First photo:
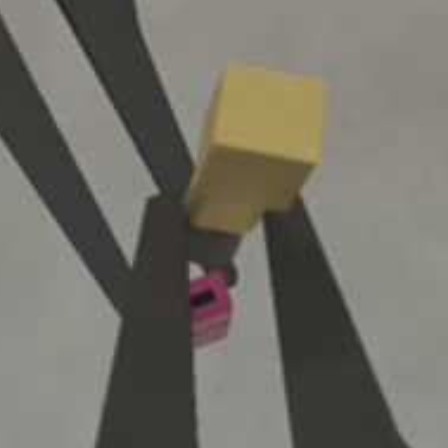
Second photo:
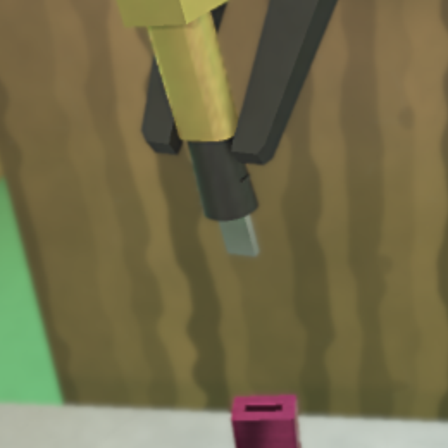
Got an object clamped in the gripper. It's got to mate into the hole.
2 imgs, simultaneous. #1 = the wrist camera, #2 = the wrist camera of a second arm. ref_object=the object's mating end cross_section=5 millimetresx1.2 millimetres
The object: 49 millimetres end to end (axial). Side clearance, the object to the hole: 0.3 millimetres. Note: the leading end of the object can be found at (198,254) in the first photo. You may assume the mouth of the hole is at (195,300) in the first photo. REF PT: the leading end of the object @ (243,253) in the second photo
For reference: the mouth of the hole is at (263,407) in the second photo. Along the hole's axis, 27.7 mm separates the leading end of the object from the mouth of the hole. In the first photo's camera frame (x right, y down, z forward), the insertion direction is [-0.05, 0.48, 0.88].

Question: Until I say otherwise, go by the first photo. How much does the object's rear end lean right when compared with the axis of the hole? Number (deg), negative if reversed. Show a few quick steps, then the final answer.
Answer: Tip at (198,254)
30 mm back along its center line: (237,177)
If it were straight, that would be at (204,187)
The difference has a component of 33.3 px right
At about 9.21 px/mm, that's 33.3 / 9.21 = 3.6 mm
Its rear end leans asin(3.6 / 30) = 7° that way, so its tip points left
=> 7
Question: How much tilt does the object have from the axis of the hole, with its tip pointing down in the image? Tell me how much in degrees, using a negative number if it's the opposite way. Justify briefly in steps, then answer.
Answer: Tip at (198,254)
30 mm back along its center line: (237,177)
If it were straight, that would be at (204,187)
The difference has a component of 12.0 px up in the image
At about 9.05 px/mm, that's 12.0 / 9.05 = 1.3 mm
Its rear end leans asin(1.3 / 30) = 2° that way, so its tip points down in the image
=> 2
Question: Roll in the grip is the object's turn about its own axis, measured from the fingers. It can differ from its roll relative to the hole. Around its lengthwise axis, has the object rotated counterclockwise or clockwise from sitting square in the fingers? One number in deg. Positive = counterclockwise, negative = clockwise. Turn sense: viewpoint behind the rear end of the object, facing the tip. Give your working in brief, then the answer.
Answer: Across its tip, its midline runs from (179,250) to (217,257)
Square in the fingers, that would run from (179,255) to (217,253)
So it's rolled about 14° clockwise
=> -14
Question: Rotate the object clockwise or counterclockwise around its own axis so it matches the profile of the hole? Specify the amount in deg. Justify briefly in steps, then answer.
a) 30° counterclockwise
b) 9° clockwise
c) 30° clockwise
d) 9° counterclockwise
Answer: Across its tip, its midline runs from (179,250) to (217,257)
Matched to the hole, that would run from (180,260) to (216,248)
So it's rolled about 30° clockwise
=> a
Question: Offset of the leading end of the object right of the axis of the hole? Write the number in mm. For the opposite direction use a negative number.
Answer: -0.2
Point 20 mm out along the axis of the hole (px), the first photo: (198,269)
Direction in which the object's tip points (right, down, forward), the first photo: [-0.17, 0.51, 0.84]
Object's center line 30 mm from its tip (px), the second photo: (186,47)
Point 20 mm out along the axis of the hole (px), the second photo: (249,298)
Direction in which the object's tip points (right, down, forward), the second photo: [0.23, 0.84, 0.49]
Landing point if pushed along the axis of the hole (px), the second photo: (264,408)
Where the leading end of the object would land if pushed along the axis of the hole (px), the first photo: (194,299)
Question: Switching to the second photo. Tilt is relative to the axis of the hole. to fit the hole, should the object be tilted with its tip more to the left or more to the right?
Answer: left
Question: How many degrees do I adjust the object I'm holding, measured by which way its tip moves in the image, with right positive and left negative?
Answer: -7°
